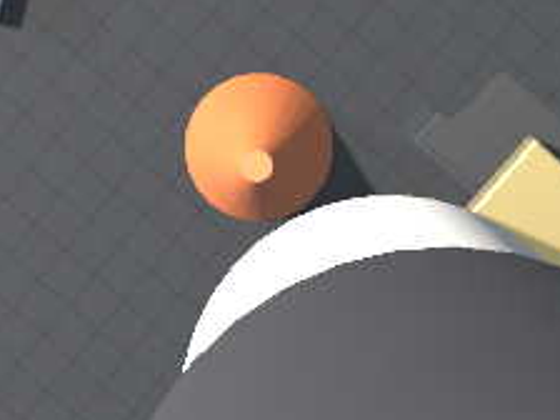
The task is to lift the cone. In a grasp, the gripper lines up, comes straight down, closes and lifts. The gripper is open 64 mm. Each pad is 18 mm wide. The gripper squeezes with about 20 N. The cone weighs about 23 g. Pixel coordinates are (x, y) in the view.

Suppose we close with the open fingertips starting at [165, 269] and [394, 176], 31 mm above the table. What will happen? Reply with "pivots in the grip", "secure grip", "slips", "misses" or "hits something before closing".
slips
